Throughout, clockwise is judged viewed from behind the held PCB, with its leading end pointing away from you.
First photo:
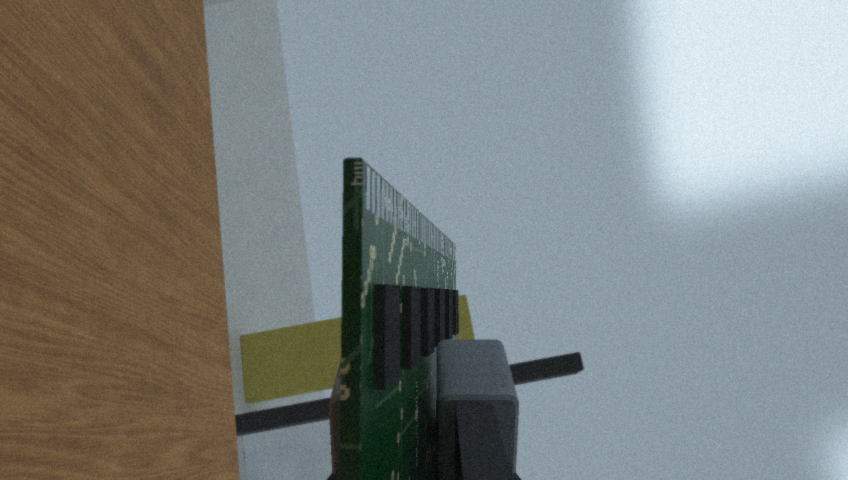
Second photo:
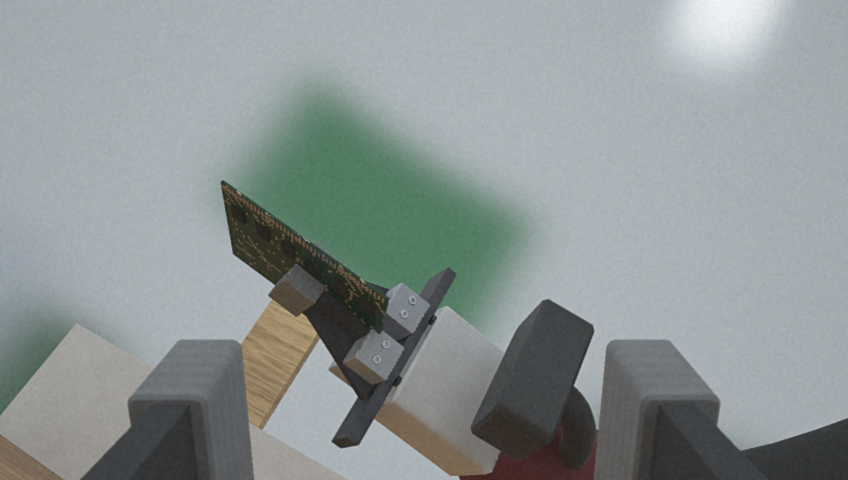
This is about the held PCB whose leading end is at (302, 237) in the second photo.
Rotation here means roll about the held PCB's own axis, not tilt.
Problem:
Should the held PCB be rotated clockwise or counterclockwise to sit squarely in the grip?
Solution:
clockwise
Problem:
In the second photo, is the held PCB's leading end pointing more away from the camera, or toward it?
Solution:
toward
